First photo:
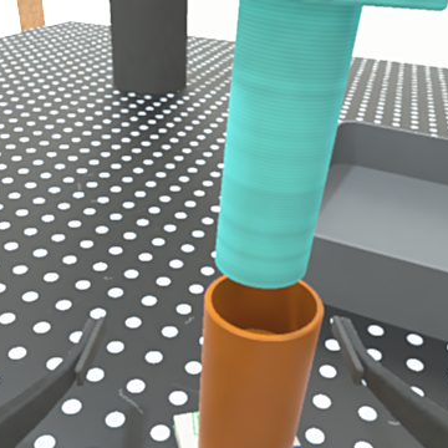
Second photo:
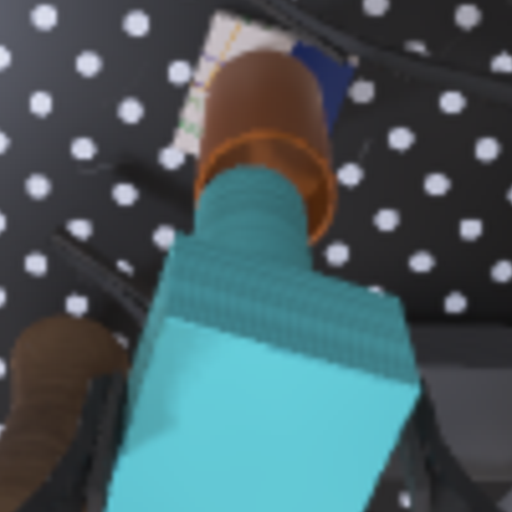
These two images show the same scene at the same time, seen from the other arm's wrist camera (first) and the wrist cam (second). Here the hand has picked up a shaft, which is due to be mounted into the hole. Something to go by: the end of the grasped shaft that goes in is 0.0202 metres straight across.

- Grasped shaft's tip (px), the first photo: (260, 261)
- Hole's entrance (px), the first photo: (264, 300)
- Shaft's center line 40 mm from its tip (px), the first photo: (290, 67)
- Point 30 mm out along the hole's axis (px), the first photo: (281, 175)
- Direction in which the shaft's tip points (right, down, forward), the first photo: [-0.09, 0.81, 0.58]
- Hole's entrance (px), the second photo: (265, 198)
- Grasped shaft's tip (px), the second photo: (250, 217)
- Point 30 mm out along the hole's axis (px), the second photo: (267, 270)
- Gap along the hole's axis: 8.8 mm
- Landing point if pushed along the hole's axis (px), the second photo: (250, 198)
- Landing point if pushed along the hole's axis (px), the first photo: (256, 294)
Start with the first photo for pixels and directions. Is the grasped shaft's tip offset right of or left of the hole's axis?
Left
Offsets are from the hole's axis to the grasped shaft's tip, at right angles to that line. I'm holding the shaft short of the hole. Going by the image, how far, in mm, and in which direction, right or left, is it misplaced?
1.9 mm, left
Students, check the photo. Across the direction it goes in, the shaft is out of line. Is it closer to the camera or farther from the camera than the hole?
Farther
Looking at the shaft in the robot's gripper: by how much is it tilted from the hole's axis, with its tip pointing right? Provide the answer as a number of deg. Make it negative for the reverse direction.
-1
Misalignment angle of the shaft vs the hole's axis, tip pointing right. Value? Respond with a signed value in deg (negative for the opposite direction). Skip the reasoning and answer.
-1
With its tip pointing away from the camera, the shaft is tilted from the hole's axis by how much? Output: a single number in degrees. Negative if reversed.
-1
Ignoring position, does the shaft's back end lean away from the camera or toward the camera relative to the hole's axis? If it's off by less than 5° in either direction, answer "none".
none
